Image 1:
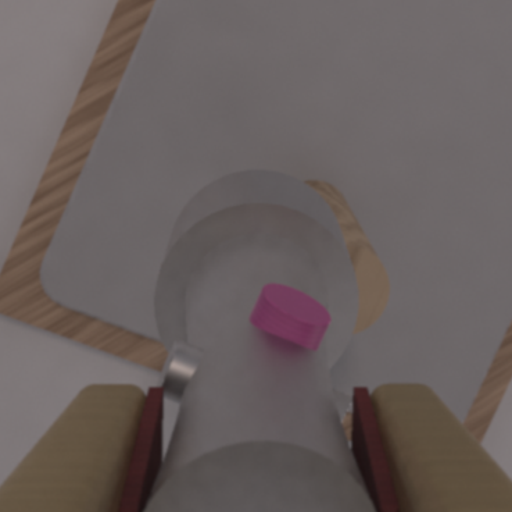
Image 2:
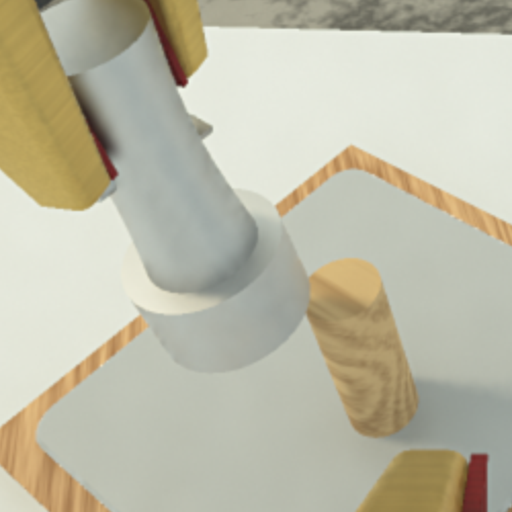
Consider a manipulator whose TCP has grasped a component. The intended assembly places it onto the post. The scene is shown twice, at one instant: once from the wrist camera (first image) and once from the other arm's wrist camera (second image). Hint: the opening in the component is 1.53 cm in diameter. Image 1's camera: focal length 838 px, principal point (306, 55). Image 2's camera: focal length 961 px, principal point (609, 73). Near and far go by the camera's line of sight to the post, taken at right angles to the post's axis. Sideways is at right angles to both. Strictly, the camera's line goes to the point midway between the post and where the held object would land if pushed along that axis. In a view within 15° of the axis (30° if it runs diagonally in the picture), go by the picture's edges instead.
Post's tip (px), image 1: (343, 290)
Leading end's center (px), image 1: (256, 255)
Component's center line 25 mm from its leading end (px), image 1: (257, 331)
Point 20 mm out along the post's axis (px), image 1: (367, 348)
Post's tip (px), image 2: (341, 288)
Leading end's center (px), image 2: (237, 308)
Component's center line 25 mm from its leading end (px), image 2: (183, 215)
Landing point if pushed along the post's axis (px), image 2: (255, 346)
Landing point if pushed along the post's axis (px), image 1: (252, 230)
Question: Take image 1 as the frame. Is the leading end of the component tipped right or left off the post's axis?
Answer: Right
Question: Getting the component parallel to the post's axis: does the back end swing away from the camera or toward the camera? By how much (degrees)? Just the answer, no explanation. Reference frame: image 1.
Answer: Away, 1.3°
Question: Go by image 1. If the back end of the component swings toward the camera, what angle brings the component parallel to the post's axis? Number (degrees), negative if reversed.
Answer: -1.3
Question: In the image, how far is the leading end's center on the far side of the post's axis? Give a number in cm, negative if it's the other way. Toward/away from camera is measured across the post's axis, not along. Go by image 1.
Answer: -1.40
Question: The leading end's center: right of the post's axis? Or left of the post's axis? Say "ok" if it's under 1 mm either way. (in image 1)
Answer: Left
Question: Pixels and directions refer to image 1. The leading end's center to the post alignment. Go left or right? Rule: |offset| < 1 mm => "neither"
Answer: Right
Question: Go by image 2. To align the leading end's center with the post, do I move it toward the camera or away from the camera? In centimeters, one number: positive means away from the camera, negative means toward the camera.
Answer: 0.41
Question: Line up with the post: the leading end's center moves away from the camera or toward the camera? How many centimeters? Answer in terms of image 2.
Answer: Away, 0.41 cm
